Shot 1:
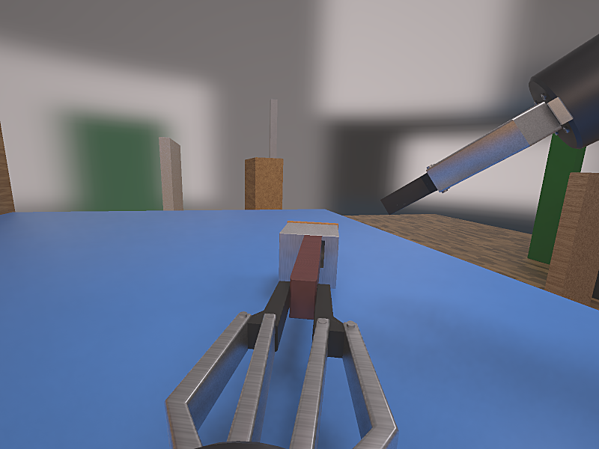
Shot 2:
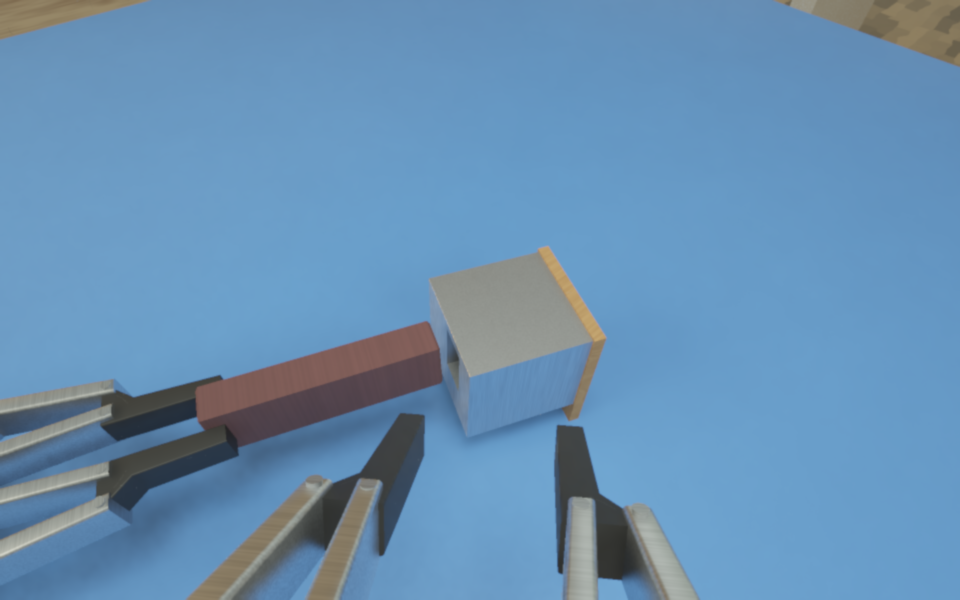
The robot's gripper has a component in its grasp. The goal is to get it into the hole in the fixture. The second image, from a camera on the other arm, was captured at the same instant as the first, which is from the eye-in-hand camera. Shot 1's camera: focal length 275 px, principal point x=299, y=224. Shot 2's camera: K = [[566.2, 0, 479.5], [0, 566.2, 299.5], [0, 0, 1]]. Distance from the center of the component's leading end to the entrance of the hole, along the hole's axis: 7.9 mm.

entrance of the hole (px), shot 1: x=315, y=253
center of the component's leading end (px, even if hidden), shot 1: x=312, y=248
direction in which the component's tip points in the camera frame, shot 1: [0.11, -0.23, 0.97]
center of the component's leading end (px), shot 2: x=436, y=352
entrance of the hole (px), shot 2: x=452, y=361
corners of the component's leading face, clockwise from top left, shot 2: x=429, y=323, x=439, y=348, x=442, y=379, x=433, y=355
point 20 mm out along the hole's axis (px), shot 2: x=416, y=371
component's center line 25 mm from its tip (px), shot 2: x=389, y=366
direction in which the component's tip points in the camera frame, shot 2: [0.94, -0.27, 0.22]
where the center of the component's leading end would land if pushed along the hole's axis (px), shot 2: x=451, y=347
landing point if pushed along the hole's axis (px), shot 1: x=313, y=246
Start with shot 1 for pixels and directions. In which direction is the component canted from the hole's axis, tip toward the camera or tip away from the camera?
toward
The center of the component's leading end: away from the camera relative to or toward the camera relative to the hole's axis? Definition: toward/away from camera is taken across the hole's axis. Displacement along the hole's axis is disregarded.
toward
